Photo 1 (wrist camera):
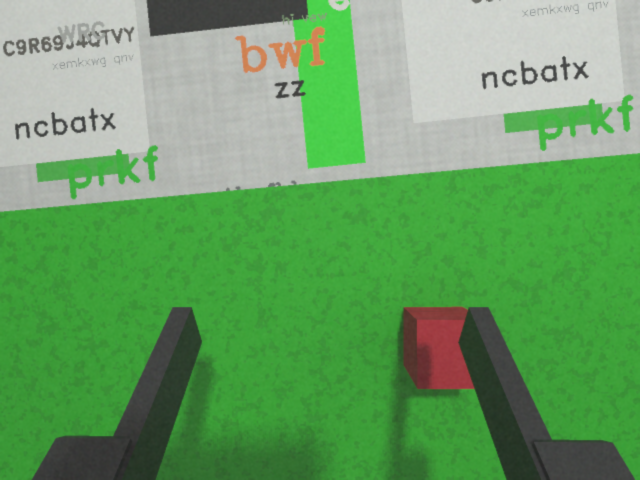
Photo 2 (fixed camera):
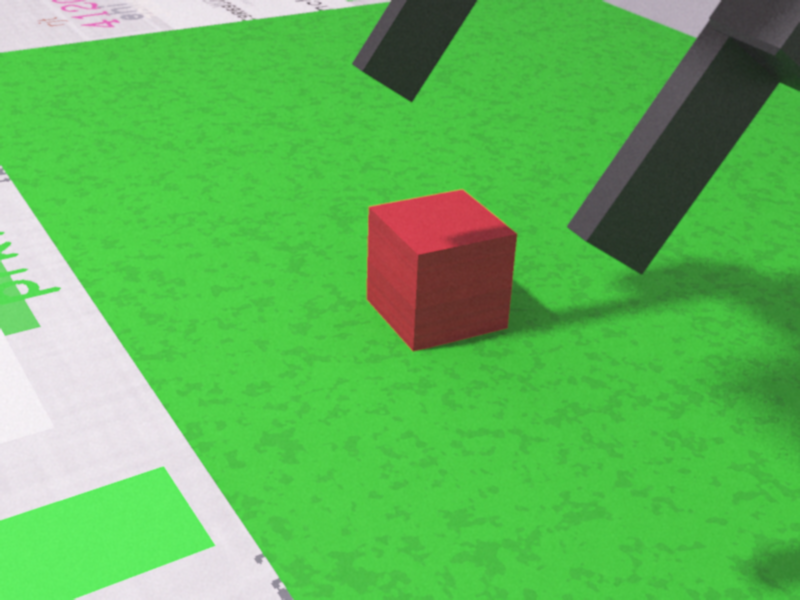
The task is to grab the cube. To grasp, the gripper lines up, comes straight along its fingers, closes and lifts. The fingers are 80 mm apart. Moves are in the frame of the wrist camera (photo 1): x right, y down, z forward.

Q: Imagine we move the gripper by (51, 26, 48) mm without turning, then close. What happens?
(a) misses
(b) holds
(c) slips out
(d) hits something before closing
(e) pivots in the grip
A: b

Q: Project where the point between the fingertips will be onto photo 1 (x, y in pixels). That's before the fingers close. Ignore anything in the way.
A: (446, 359)

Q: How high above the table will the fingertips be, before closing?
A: 22 mm

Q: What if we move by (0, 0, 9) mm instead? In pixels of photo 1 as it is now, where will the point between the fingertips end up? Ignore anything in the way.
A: (328, 318)

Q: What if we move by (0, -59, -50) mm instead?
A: (336, 41)
